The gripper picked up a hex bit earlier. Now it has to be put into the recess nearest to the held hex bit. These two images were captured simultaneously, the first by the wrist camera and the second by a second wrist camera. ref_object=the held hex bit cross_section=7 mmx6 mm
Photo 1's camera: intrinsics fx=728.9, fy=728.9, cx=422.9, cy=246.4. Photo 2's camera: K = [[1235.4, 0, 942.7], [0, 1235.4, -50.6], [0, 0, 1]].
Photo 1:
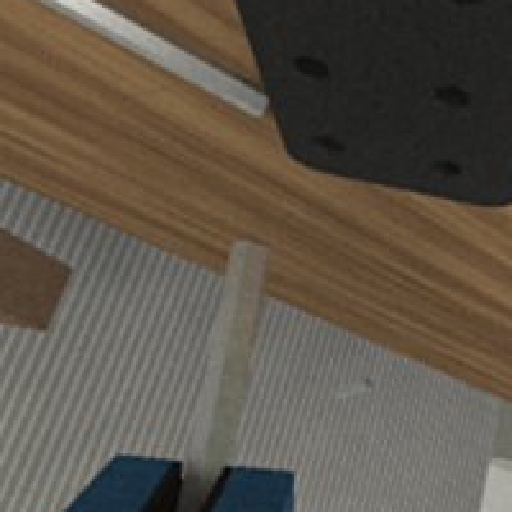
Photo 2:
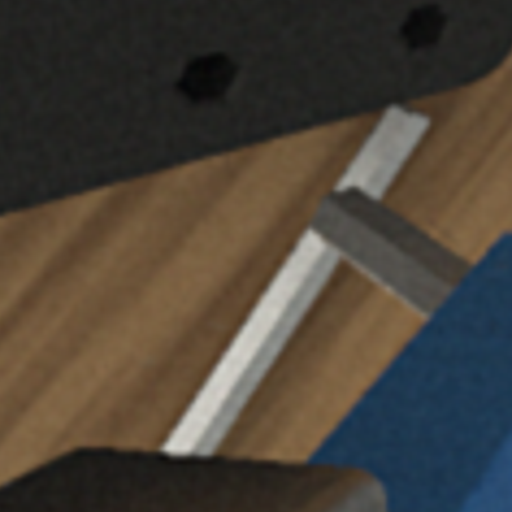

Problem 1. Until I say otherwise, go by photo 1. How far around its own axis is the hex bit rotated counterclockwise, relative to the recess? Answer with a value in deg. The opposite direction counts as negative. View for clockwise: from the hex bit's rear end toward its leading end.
0
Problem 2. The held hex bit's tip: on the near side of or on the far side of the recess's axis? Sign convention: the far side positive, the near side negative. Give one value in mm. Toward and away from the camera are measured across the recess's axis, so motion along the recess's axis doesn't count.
-0.8
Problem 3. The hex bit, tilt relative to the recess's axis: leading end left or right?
left
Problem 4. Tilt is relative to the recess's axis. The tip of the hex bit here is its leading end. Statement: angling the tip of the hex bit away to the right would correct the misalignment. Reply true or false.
true
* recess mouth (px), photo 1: (310, 70)
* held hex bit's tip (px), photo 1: (253, 245)
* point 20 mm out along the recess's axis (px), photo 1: (279, 161)
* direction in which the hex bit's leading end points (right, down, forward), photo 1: [0.11, -0.94, 0.33]
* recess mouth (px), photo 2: (210, 80)
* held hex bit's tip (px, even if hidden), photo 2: (339, 213)
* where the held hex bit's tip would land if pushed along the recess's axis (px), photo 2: (205, 76)
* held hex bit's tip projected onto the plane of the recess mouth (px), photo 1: (313, 69)
